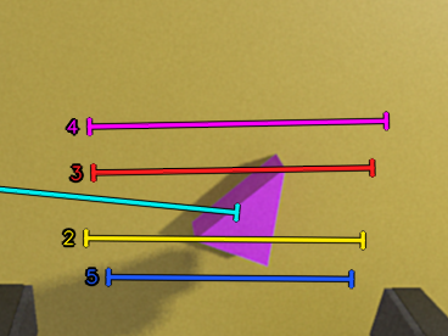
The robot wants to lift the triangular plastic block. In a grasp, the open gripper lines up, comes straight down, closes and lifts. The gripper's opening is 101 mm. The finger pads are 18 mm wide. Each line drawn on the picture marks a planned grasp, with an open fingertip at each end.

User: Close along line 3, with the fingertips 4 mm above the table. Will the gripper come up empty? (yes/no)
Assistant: no
